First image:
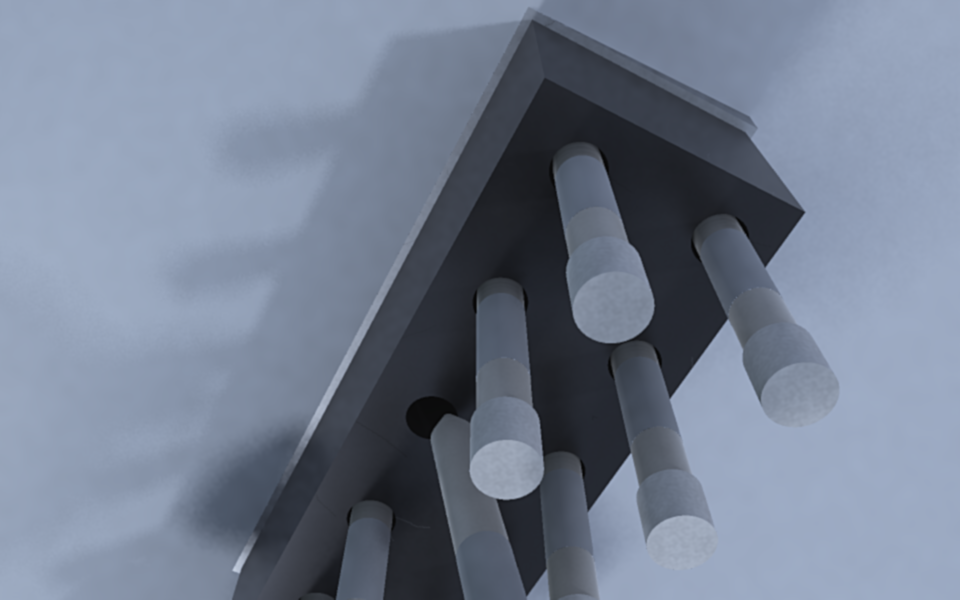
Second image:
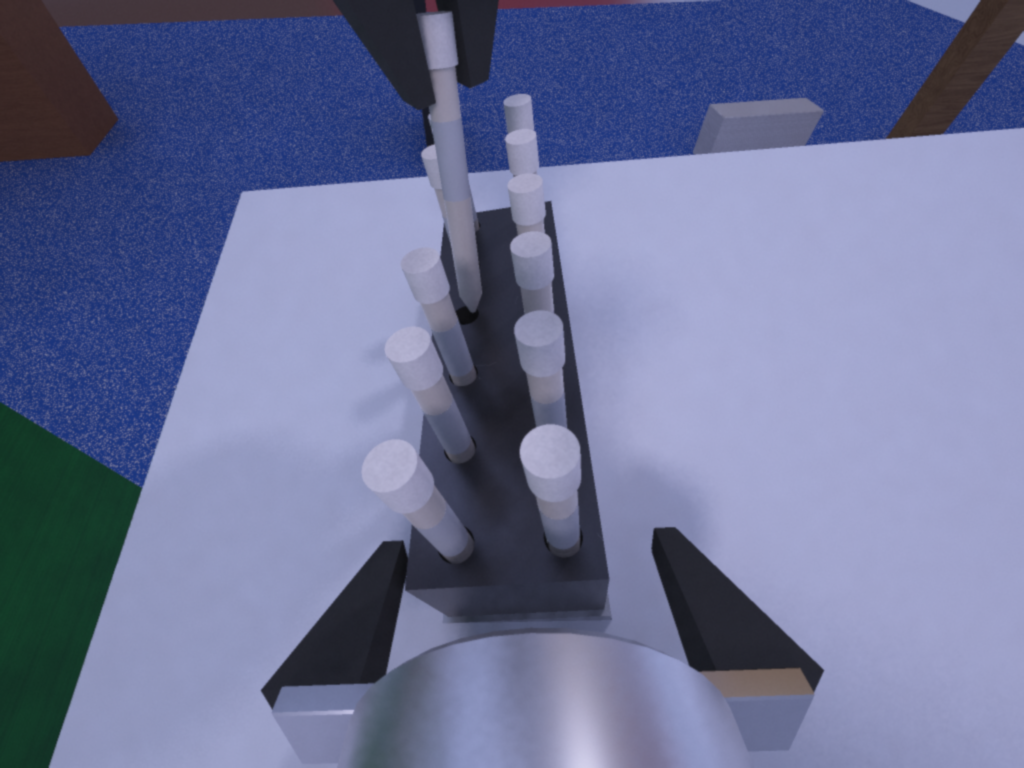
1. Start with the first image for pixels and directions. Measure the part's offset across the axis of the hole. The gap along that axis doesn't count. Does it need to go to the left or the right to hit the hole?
left
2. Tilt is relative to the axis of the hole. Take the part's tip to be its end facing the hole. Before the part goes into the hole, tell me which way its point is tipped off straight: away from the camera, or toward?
Away
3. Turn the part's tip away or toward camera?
toward
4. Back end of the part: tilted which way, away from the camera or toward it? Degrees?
Toward the camera, 7°
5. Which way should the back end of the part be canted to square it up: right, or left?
It should be canted left.
